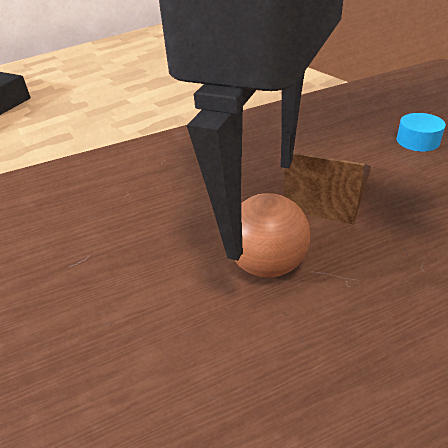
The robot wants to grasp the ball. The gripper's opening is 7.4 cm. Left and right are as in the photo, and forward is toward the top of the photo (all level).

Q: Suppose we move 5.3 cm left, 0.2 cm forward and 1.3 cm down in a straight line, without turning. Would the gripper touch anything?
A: No.
